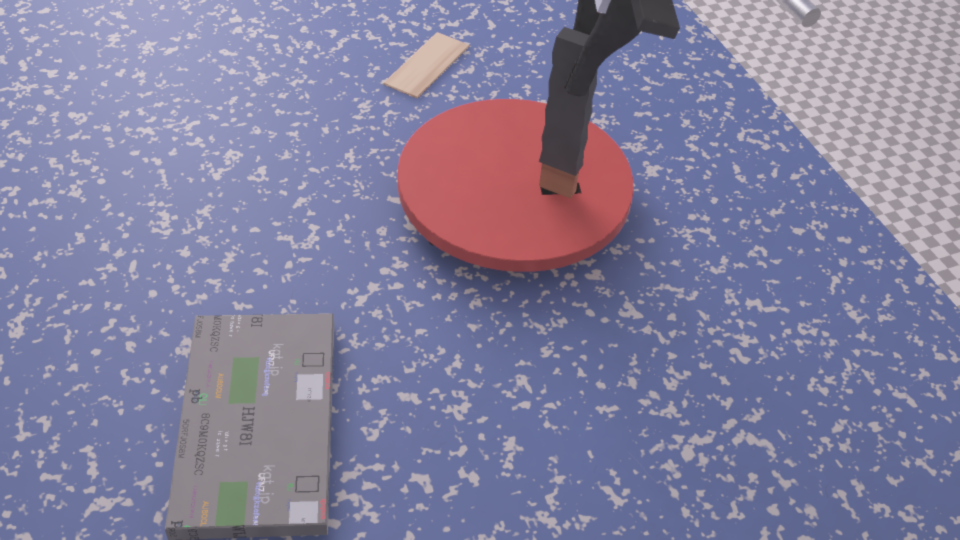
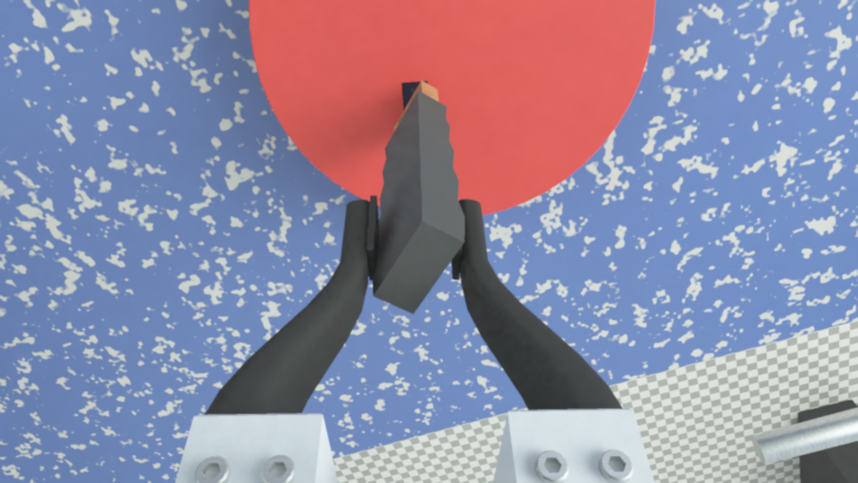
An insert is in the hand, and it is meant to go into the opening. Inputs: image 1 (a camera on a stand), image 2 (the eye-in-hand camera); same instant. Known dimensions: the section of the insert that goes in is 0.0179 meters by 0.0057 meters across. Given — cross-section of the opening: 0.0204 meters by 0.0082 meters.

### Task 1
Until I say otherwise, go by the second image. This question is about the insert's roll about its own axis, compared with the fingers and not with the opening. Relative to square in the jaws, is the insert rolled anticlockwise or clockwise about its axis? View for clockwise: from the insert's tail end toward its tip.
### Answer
clockwise
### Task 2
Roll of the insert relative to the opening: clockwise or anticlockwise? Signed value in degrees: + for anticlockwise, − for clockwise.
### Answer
-34
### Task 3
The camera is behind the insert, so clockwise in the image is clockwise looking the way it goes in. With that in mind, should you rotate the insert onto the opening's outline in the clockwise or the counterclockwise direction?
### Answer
Rotate it in the counterclockwise direction.
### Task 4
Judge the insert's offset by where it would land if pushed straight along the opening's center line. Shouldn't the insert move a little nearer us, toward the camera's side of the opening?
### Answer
No
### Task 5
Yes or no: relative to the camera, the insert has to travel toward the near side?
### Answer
No
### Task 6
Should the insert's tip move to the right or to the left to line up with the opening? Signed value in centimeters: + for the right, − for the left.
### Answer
0.06
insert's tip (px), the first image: x=557, y=189
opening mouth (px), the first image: x=560, y=188
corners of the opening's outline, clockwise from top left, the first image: x=539, y=183, x=579, y=182, x=581, y=193, x=541, y=195
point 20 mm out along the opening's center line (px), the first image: x=564, y=159
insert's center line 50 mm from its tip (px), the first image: x=568, y=112
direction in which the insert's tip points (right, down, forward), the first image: [-0.05, 0.67, 0.74]
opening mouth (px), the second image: x=416, y=113
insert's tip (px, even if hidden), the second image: x=414, y=108
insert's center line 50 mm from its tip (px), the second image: x=416, y=174
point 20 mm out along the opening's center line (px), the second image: x=417, y=136
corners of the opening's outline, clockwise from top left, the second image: x=401, y=82, x=427, y=80, x=431, y=143, x=406, y=144
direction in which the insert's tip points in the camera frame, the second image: [-0.03, -0.51, 0.86]
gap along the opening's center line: 0.02 cm
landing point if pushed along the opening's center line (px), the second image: x=414, y=108
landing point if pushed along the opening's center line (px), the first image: x=557, y=189
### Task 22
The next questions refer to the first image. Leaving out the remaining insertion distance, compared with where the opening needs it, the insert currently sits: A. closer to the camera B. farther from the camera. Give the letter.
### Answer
A
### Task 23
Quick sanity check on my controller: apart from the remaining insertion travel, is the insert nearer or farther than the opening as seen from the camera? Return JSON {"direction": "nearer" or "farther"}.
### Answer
{"direction": "nearer"}
